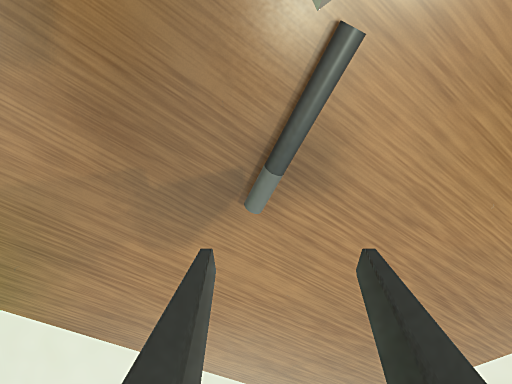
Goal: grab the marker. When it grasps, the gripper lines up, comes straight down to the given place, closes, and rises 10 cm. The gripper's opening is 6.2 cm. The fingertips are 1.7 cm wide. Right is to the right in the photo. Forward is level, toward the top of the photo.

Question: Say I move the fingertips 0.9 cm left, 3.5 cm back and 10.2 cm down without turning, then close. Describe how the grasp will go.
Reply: It's held firmly, and lifts cleanly.

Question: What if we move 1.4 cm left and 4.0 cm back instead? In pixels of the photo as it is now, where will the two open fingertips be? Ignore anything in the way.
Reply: (194, 310) and (314, 311)

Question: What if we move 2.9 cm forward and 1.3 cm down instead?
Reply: (212, 187) and (365, 186)

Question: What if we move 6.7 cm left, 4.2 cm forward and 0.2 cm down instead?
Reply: (13, 174) and (188, 173)

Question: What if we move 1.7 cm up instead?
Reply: (208, 293) and (370, 293)

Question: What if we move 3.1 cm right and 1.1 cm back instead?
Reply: (284, 275) and (423, 276)

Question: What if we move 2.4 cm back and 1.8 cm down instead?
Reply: (222, 262) and (339, 263)

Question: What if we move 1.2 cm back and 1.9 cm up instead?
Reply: (210, 316) and (365, 317)

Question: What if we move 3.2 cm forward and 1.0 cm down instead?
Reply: (210, 185) and (370, 185)
